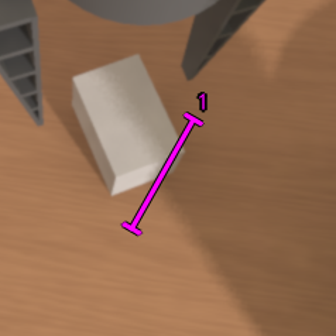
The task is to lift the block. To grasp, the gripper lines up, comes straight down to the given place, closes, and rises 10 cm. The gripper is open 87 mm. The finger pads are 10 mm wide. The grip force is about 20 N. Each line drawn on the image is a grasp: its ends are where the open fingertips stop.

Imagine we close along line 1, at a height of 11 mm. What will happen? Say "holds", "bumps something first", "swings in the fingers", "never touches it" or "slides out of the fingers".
slides out of the fingers
